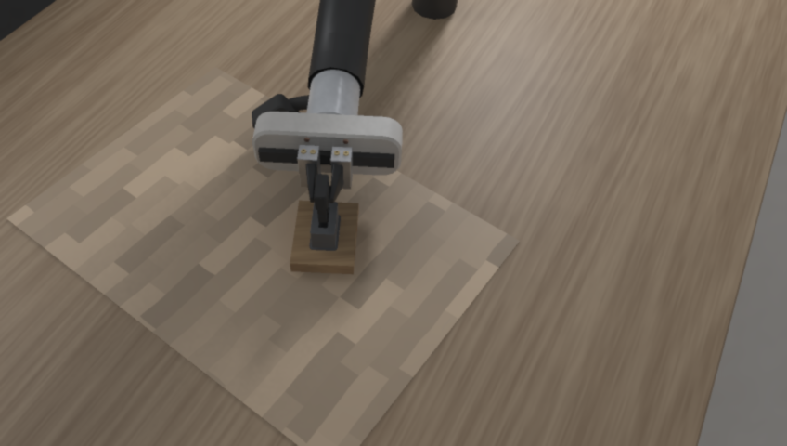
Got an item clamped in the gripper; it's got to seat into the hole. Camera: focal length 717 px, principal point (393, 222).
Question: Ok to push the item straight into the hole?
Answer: Yes. It's lined up and straight, so push it straight in.
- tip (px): (323, 213)
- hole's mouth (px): (324, 217)
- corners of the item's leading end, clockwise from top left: (320, 203), (329, 204), (327, 222), (318, 222)
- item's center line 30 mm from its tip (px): (321, 191)
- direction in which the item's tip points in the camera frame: [-0.02, 0.61, 0.79]
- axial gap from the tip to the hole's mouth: 5.6 mm
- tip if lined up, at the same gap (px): (323, 213)
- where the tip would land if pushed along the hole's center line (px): (324, 216)
